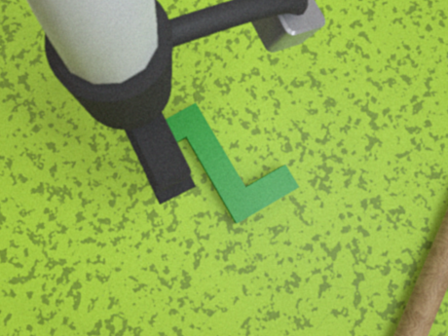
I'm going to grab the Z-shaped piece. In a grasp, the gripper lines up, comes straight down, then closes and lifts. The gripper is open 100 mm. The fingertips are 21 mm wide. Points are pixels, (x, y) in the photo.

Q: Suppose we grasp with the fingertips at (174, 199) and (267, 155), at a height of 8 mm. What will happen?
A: It's held firmly, and lifts cleanly.
